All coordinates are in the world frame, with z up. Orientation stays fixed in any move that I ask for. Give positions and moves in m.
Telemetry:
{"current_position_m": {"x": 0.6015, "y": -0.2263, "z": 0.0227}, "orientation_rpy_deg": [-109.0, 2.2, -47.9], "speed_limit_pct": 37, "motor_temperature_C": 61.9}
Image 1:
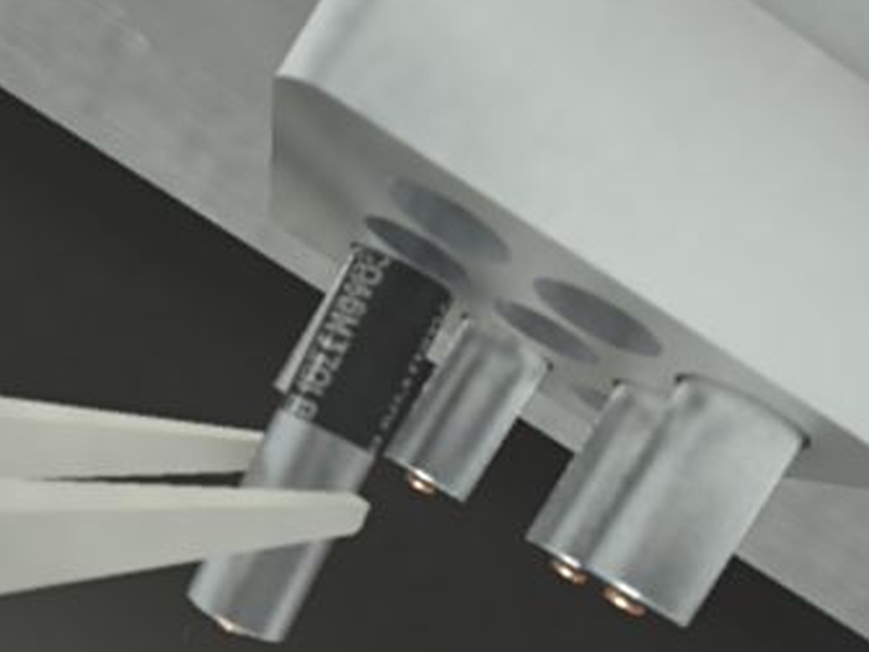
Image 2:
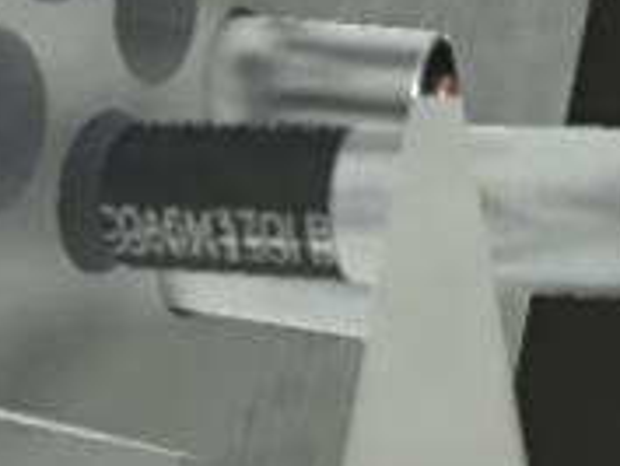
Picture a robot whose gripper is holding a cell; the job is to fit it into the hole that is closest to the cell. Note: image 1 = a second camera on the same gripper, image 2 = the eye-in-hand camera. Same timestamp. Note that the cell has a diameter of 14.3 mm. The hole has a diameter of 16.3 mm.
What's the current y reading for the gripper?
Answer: -0.2263

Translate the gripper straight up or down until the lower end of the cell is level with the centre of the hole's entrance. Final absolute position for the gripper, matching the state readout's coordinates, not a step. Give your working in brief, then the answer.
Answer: Now at {"x": 0.6015, "y": -0.2263, "z": 0.0227}
Move by {"x": 0.0000, "y": 0.0000, "z": -0.0033}
x: 0.6015 + 0.0000 = 0.6015
y: -0.2263 + 0.0000 = -0.2263
z: 0.0227 - 0.0033 = 0.0194
So: {"x": 0.6015, "y": -0.2263, "z": 0.0194}
